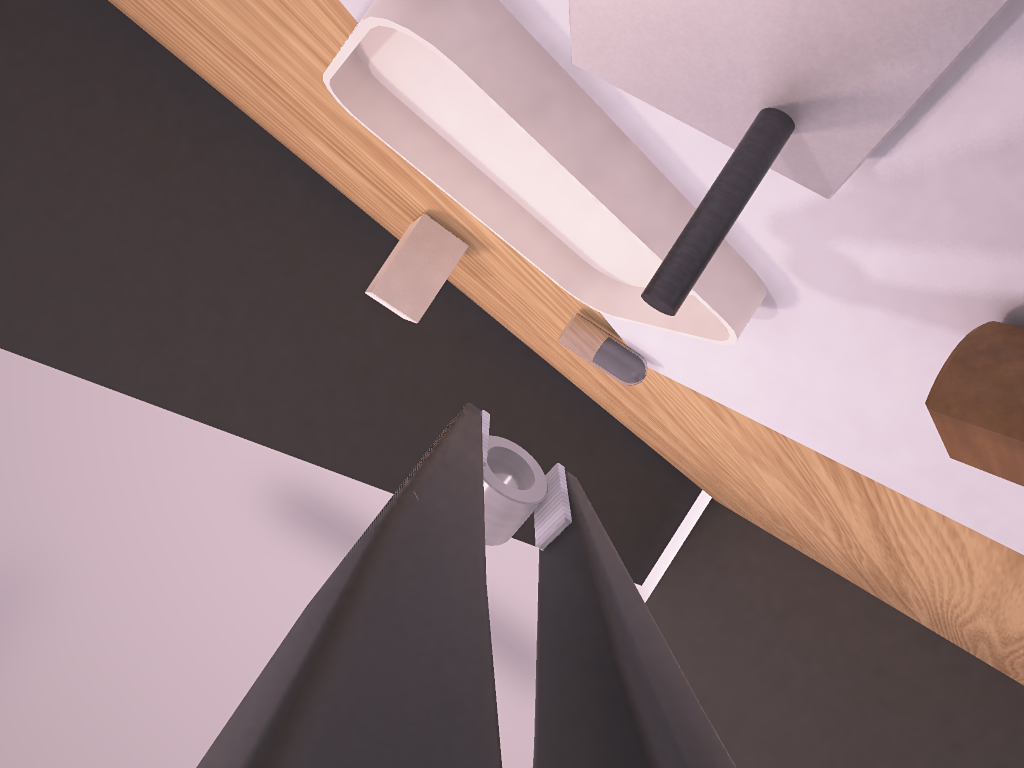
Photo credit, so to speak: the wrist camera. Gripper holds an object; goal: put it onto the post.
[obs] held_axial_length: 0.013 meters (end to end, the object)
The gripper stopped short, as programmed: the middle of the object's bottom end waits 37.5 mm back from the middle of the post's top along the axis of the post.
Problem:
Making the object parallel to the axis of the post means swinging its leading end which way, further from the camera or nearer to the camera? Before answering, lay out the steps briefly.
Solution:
If it were straight, the object would be seen about 94° from end-on
It's seen about 123° from end-on
Its tail end leans 123 - 94 = 29° further from the camera, so its leading end points nearer to the camera
So: further

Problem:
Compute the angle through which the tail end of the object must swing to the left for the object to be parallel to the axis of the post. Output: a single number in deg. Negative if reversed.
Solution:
-5

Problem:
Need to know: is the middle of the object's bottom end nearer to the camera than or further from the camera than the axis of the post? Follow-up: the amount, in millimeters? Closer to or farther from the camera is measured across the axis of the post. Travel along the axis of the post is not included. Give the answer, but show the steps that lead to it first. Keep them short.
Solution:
Leading end at (510, 467), post at (657, 304)
Gap along the axis ≈ 37.5 mm
Pushed straight on, it lands at (615, 306)
Its miss has a component of 23.5 px further from the camera
Scale that way ≈ 1.35 px/mm
Offset = 23.5 / 1.35 = 17.4 mm
So: 17.4 mm further

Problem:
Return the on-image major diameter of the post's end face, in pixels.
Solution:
40

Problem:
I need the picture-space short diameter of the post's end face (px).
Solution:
10

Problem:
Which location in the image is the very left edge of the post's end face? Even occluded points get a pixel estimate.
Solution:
(641, 294)

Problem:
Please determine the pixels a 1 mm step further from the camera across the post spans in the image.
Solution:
1.6

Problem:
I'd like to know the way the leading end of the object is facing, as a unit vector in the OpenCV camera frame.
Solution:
[0.52, -0.72, -0.46]
